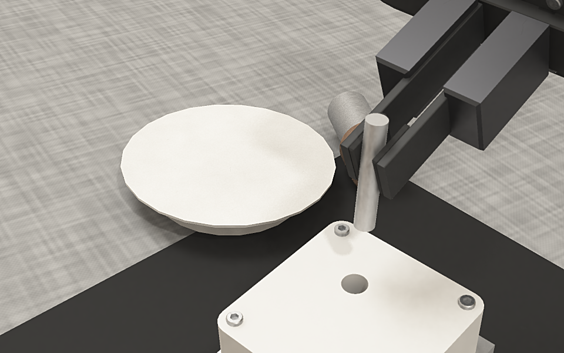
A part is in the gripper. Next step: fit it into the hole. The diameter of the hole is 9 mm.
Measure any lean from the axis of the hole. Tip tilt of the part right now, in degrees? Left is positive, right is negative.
+3°
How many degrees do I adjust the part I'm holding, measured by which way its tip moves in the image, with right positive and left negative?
3°
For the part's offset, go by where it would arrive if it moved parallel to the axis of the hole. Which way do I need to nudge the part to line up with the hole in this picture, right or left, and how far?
Left, 2.2 mm
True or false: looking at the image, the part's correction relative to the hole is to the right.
False
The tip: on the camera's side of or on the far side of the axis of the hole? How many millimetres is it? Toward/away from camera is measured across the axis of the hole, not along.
Far side, 4.7 mm
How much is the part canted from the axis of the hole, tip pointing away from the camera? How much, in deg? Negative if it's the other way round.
-4
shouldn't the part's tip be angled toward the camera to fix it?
no
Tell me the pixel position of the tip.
(364, 224)
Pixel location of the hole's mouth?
(354, 283)
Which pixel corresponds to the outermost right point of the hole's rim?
(368, 284)
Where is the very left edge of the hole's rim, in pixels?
(341, 283)
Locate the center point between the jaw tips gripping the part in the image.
(365, 172)
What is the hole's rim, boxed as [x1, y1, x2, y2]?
[341, 273, 368, 294]
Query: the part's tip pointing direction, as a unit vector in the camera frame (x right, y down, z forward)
[-0.04, 0.81, 0.59]
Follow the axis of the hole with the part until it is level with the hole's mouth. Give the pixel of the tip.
(361, 273)
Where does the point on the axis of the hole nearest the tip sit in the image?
(356, 234)
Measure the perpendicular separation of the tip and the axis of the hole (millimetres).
5.2 mm
